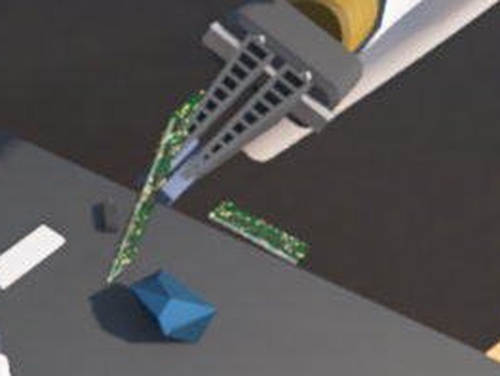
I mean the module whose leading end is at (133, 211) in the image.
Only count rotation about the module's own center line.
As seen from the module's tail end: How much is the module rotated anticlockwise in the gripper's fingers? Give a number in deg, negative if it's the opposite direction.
-14

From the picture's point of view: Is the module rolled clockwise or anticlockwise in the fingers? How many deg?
14° anticlockwise

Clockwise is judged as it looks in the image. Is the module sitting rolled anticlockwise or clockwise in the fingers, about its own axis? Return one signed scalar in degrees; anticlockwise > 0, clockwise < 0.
+14

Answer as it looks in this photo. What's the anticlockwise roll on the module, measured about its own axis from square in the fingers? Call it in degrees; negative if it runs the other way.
+14
